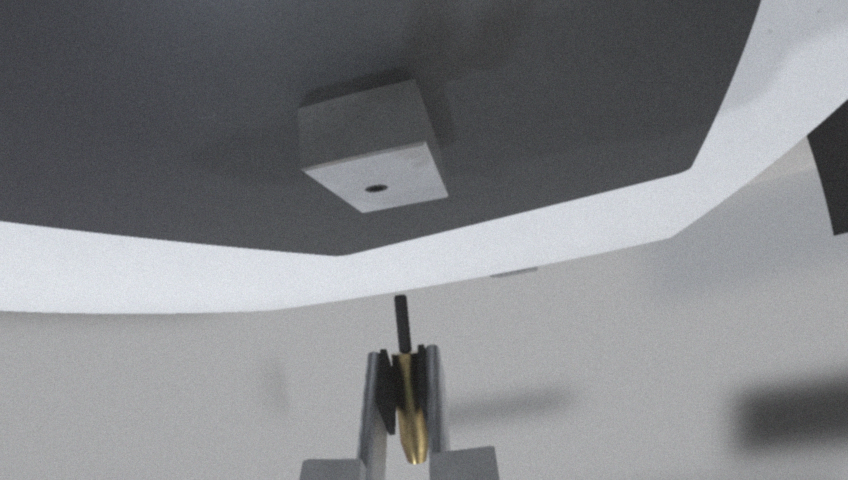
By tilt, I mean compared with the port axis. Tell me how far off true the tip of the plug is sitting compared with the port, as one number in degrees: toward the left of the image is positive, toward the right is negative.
-2°
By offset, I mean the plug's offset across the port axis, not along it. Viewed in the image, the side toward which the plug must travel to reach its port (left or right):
Left
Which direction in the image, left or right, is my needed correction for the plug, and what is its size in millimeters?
Left, 3.1 mm
